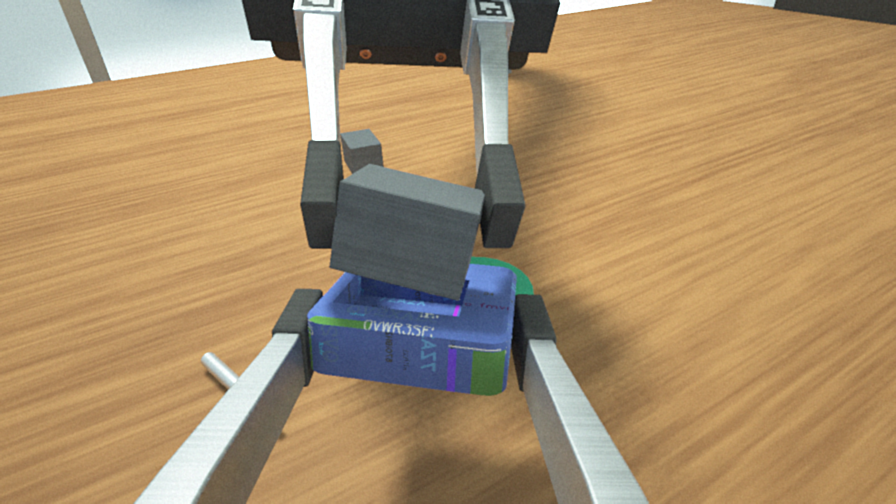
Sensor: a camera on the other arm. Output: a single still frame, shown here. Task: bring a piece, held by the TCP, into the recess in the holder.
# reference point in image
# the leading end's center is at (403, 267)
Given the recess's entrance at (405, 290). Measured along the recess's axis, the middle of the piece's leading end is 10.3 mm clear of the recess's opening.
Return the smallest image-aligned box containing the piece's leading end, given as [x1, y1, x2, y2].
[328, 239, 468, 301]
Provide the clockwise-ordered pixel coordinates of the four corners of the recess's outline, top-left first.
(360, 268), (469, 280), (458, 316), (332, 302)
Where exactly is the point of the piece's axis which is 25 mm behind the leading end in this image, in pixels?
(418, 191)
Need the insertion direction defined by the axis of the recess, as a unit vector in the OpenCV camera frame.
[-0.04, 0.93, 0.36]
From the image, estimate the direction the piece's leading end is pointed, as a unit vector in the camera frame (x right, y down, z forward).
[-0.20, 0.91, 0.36]
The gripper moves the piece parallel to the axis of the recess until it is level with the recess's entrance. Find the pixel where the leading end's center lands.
(403, 297)
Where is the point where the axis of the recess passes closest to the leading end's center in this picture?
(405, 261)
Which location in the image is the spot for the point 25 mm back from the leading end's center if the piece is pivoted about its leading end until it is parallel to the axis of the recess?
(404, 189)
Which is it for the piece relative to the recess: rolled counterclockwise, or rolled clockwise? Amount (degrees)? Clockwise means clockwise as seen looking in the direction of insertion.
Counterclockwise, 0.7°
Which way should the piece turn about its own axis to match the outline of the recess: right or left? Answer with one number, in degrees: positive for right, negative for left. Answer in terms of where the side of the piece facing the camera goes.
-0.7
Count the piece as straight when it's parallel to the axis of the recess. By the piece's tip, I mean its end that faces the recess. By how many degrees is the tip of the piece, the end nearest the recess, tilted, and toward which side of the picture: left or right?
9.2° to the left
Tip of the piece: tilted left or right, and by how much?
Left by 9.2°
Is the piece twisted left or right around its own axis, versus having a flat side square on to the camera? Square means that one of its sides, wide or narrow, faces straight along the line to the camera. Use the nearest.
Left
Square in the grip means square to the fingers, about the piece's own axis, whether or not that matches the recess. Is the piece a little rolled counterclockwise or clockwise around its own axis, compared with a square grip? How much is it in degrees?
Clockwise, 15.2°
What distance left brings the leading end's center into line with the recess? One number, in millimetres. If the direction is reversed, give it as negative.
-0.5
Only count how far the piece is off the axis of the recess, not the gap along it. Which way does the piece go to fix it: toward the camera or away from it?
Away from the camera, 5.4 mm.
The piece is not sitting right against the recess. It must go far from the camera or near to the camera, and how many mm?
Far from the camera, by 5.4 mm.
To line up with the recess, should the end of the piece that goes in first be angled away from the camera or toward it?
toward
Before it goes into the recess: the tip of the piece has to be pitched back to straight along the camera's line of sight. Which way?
Toward the lens
